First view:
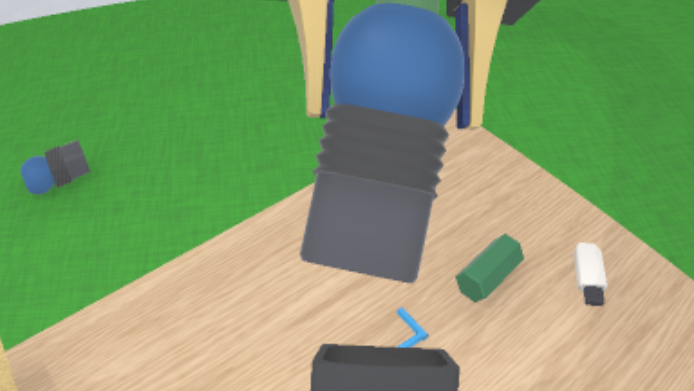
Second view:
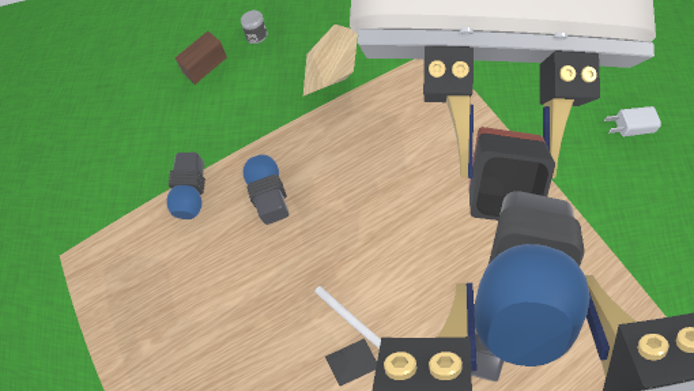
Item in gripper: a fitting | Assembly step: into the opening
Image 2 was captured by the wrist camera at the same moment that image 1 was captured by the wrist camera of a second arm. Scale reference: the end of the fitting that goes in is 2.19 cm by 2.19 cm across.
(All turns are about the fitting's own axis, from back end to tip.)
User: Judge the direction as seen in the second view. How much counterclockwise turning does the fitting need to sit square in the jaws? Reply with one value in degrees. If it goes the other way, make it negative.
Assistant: 11
